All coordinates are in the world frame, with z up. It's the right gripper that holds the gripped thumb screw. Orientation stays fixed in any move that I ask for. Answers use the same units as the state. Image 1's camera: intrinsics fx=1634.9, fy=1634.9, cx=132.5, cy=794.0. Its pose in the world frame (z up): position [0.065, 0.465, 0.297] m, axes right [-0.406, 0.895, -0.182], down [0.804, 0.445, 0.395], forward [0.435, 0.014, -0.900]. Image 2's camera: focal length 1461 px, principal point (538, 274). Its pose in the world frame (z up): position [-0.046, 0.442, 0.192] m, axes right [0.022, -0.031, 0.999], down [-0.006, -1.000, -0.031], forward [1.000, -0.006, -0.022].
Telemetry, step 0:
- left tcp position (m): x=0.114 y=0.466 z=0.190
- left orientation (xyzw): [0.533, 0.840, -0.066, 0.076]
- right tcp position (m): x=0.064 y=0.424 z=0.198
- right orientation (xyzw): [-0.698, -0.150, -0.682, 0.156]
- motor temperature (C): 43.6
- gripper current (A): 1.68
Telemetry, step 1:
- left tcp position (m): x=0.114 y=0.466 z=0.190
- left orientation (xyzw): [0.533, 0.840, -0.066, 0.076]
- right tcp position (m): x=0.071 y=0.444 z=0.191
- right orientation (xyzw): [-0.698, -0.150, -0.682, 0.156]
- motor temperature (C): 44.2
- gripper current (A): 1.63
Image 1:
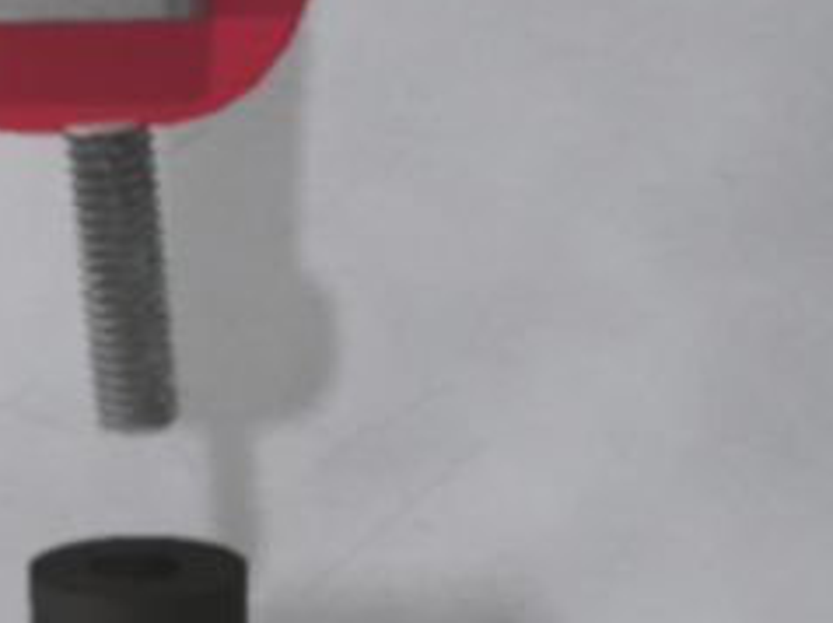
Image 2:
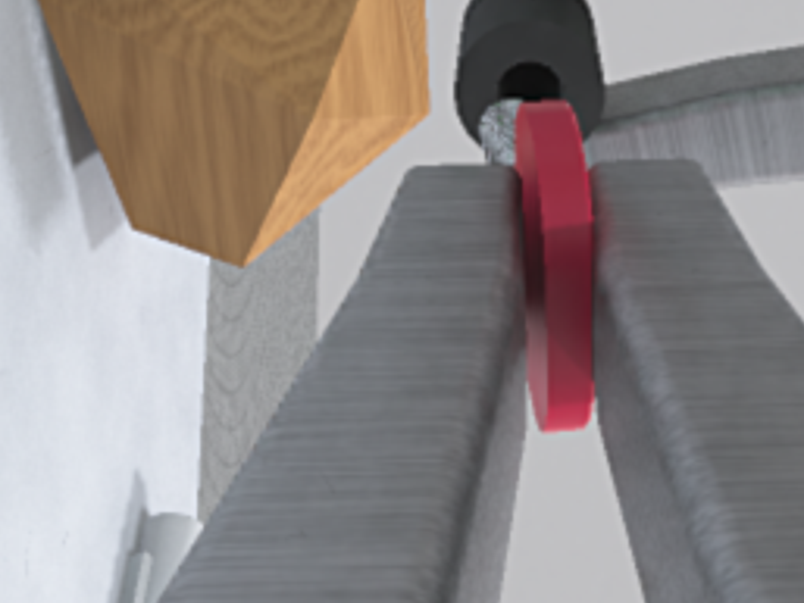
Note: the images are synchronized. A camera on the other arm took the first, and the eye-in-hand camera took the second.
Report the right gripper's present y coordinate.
0.444
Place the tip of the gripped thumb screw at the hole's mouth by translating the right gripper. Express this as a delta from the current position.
x=0.008 y=0.004 z=0.002
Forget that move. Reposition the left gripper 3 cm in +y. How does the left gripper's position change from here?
x=0.000 y=0.030 z=0.000
